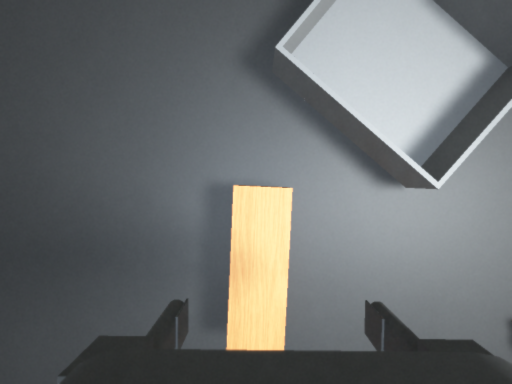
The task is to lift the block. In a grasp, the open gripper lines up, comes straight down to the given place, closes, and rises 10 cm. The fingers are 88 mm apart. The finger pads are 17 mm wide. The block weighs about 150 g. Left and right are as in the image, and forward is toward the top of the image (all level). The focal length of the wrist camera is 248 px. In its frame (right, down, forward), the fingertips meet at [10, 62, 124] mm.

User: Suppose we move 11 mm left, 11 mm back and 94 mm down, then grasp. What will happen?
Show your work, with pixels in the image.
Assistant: Open fingertips: [205, 269] and [305, 269]
Their height above the table: 25 mm
Way in: clear.
The fingers overlap it by 12 mm from their tips.
Width at the pads: 48 mm
Once gripped, the pads press on it head-on.
Weight: about 150 g
Center of mass: [258, 263], 3 mm horizontally from the middle of where it's gripped
The pads can hold that.
Answer: It's held firmly, and lifts cleanly.

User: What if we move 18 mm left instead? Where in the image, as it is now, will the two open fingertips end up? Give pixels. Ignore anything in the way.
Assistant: [153, 314] and [329, 316]

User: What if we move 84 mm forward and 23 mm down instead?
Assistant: [197, 151] and [350, 152]
